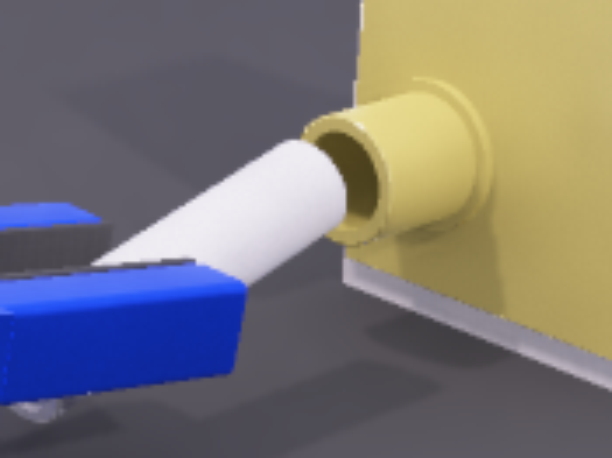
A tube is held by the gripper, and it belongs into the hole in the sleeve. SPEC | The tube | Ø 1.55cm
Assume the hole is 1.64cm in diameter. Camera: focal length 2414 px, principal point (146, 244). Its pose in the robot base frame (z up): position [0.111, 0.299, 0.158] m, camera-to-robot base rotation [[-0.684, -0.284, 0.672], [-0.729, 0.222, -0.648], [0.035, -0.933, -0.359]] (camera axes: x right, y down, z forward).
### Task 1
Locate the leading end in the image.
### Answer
(308, 185)
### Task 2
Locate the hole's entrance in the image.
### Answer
(340, 181)
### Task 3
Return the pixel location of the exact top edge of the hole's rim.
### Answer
(326, 132)
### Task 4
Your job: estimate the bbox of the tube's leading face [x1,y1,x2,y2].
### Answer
[270, 140, 346, 230]
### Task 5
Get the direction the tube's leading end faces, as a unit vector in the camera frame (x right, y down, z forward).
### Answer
[0.67, -0.43, 0.60]
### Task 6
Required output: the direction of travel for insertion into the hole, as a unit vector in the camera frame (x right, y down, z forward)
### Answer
[0.73, -0.22, 0.65]
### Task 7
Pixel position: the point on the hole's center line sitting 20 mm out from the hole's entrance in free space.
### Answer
(253, 207)
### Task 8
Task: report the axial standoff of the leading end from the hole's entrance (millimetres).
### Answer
12 mm
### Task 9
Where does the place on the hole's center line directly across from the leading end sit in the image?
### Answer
(289, 197)
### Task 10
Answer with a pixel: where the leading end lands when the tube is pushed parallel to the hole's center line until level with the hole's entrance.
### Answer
(360, 170)
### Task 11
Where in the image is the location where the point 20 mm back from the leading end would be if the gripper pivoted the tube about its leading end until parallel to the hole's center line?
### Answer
(216, 213)
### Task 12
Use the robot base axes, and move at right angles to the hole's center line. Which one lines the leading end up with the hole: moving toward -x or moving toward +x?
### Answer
+x
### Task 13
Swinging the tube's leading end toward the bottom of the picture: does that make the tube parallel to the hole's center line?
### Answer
yes
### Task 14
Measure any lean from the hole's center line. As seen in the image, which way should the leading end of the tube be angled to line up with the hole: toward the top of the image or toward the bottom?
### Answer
bottom
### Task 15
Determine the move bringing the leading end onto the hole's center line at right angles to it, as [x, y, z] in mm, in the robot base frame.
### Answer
[3.9, 0.0, -3.0]
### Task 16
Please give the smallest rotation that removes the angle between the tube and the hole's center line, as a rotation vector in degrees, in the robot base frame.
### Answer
[12, 0, -4]
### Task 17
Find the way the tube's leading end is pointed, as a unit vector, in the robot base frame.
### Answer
[0.06, -0.98, 0.21]
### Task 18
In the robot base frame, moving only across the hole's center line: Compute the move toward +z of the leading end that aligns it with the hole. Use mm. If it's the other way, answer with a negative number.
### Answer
-3
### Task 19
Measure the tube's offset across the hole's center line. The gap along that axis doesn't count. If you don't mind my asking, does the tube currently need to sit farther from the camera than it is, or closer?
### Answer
farther
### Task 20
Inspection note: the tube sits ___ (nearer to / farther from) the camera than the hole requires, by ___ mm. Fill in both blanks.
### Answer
Nearer to, 5 mm
